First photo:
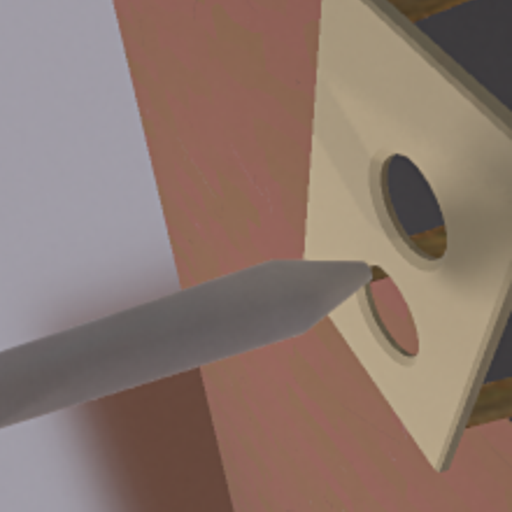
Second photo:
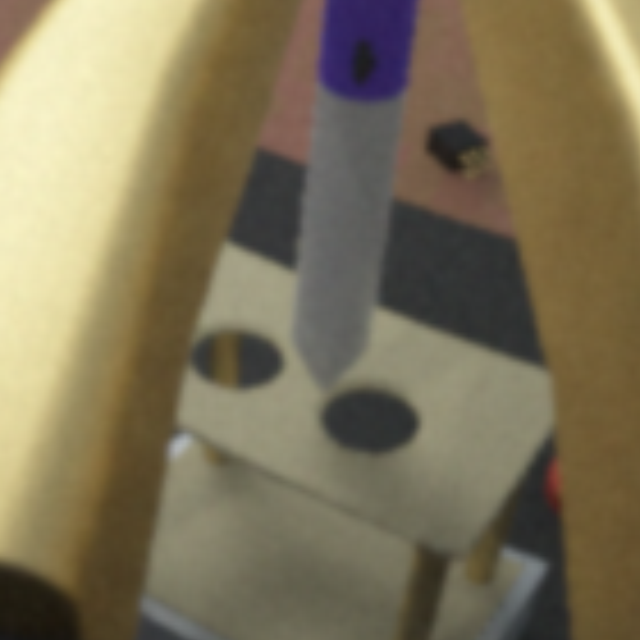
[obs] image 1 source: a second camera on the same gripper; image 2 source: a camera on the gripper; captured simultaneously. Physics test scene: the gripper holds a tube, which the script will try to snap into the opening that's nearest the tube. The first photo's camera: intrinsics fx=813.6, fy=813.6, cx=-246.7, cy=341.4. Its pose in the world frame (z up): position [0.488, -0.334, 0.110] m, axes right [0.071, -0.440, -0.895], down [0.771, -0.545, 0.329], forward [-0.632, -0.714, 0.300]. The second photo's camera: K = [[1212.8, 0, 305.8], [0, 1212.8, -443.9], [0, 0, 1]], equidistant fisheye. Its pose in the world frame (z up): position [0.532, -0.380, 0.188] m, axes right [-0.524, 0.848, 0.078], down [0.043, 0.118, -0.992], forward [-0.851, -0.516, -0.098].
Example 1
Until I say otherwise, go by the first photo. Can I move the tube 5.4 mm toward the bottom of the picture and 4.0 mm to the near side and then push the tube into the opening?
Not yet. That move goes the wrong way. Move the tube 5.4 mm toward the top of the picture and 4.0 mm to the near side. Then push it straight in.
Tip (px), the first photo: (366, 270)
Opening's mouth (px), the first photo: (405, 209)
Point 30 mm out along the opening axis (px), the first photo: (138, 298)
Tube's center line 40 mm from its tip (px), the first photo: (39, 377)
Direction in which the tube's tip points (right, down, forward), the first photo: [0.90, -0.34, -0.28]
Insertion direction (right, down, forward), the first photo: [0.90, -0.33, -0.30]
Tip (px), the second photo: (324, 383)
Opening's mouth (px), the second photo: (371, 415)
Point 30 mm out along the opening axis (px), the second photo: (397, 249)
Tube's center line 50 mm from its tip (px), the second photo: (363, 75)
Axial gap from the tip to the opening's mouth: 4.6 mm
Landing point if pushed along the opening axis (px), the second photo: (321, 406)
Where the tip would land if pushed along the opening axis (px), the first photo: (409, 257)
